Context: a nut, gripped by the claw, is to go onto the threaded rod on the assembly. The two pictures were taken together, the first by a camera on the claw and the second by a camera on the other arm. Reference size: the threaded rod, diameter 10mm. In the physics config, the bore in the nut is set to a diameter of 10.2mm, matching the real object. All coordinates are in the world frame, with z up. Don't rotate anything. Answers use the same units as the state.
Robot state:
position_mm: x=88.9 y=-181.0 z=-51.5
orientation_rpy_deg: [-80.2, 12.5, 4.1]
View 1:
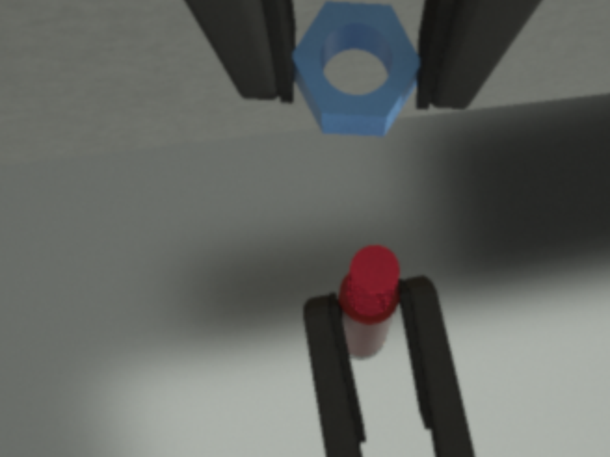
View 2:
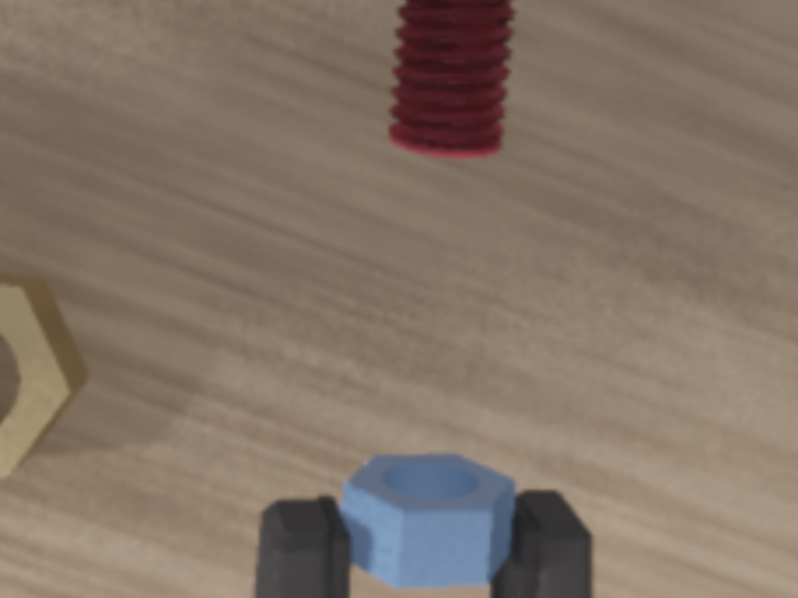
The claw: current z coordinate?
-51.5 mm
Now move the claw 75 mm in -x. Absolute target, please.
x=13.9 y=-181.0 z=-51.5
